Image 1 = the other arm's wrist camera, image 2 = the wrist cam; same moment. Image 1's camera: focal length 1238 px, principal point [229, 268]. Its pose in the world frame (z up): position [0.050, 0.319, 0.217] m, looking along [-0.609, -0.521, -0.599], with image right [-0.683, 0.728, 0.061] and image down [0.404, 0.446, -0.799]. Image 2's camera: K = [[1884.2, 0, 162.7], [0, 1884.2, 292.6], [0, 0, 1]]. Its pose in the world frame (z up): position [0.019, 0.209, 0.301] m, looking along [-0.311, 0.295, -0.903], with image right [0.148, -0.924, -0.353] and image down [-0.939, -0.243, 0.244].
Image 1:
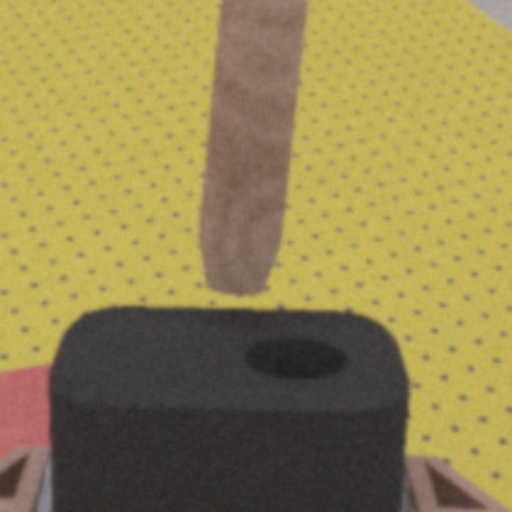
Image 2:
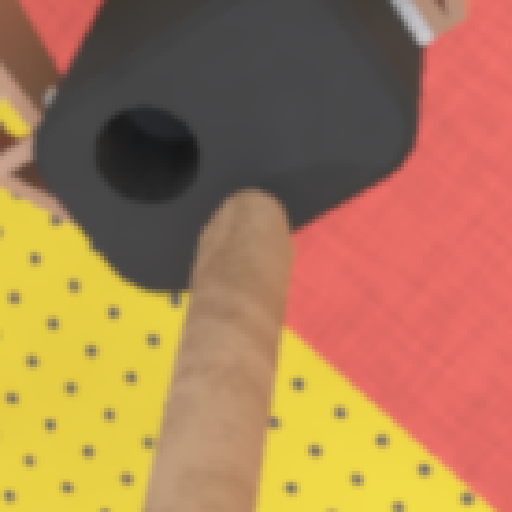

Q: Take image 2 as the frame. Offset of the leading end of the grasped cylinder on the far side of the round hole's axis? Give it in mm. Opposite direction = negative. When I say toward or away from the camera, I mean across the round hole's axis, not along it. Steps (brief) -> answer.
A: Image 2: leading end at [253, 217], round hole at [147, 156]
Image 1: leading end at [234, 288], round hole at [296, 357]
Let g be the gap along the axis, d the offset away from image 2's camera, and s the offset to the right in image 2
s ≈ 11.0 mm
In image 2 it looks 1.8 mm out along the axis: 0.44 g + 0.9 d - 0.06 s = 1.8
In image 1 it looks 6.7 mm out along the axis: 0.92 g + 0.26 d + 0.29 s = 6.7
Solving: g = 3.5 mm, d = 1.0 mm
Answer: 1.0
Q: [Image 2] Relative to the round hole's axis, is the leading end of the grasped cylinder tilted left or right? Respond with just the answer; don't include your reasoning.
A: Left
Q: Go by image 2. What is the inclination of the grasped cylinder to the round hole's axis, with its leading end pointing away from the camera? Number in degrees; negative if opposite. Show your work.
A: If it were straight, the grasped cylinder would be seen about 27° from end-on
It's seen about 35° from end-on
Its tail end leans 35 - 27 = 8° away from the camera, so its leading end points toward the camera
Answer: -8
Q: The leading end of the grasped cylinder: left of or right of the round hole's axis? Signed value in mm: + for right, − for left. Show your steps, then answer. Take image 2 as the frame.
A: Leading end at [253, 217], round hole at [147, 156]
Gap along the axis ≈ 3.5 mm
Pushed straight in, it lands at [257, 201]
Its miss has a component of 118.2 px right
Scale that way ≈ 10.73 px/mm
Offset = 118.2 / 10.73 = 11.0 mm
Answer: 11.0
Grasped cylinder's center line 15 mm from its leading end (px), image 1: [249, 142]
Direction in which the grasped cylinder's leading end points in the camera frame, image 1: [-0.10, 0.97, 0.22]
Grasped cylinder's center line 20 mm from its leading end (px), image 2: [228, 351]
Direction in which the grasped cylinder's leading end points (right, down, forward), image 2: [0.14, -0.59, 0.80]
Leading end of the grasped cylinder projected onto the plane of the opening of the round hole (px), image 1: [234, 320]
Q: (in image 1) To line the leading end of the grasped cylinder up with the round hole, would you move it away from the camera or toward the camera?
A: Toward
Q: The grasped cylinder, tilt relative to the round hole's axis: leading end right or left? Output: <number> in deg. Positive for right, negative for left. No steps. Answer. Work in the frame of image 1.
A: -4
